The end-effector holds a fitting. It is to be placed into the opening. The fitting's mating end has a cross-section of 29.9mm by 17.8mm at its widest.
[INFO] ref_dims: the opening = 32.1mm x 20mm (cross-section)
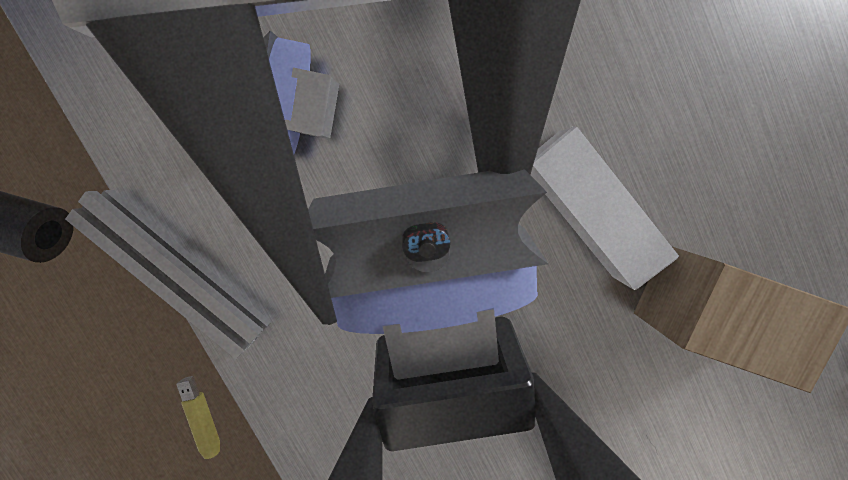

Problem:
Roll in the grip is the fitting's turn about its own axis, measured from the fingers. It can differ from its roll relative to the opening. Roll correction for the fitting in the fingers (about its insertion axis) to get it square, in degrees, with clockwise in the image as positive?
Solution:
-25.6°

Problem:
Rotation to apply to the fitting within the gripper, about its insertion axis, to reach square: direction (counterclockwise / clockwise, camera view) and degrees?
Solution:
counterclockwise, 25.6°
